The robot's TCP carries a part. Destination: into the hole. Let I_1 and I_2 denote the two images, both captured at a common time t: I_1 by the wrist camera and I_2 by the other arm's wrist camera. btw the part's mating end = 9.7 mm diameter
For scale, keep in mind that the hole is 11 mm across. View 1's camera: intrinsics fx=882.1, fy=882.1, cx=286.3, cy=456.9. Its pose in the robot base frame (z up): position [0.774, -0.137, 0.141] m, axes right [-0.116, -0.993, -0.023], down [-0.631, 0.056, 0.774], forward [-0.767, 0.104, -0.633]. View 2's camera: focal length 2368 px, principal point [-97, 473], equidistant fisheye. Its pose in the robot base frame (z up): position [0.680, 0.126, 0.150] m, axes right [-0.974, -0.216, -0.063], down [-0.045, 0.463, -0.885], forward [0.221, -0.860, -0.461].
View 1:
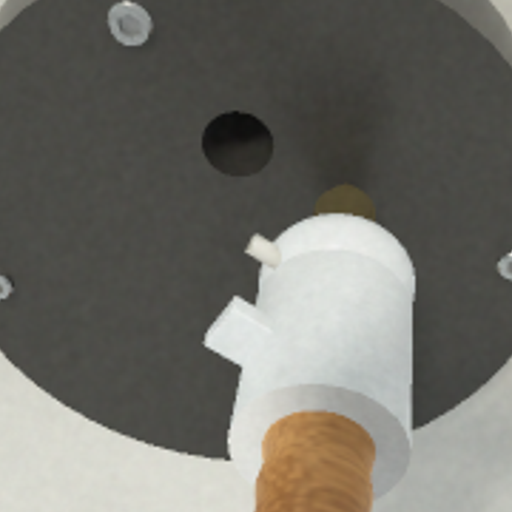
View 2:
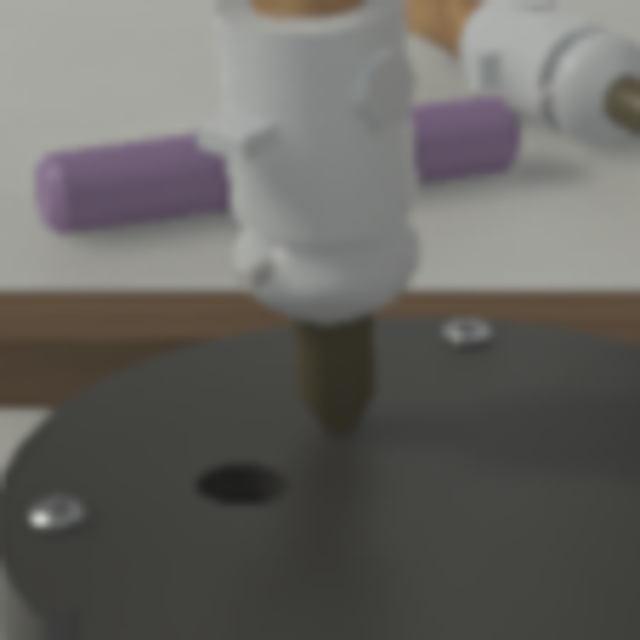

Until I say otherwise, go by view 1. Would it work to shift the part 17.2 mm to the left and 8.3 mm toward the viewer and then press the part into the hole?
Not yet. Tilt the part's back end 5 degrees to the right and 3 degrees away from the viewer, pivoting on its tip. Then make that move, and push it straight in.
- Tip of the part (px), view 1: [346, 197]
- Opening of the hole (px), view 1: [237, 145]
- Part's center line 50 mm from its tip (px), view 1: [322, 416]
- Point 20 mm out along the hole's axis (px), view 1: [229, 224]
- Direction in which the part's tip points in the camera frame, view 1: [0.10, -0.73, 0.67]
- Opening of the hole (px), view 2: [242, 484]
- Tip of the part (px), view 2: [339, 425]
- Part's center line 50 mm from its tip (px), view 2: [313, 47]
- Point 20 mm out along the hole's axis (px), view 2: [242, 329]
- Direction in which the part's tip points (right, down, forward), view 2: [0.14, 0.85, 0.51]
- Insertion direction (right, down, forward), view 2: [0.06, 0.89, 0.46]
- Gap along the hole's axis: 0.4 mm
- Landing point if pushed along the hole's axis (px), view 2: [339, 428]
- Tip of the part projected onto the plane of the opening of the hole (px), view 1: [346, 195]
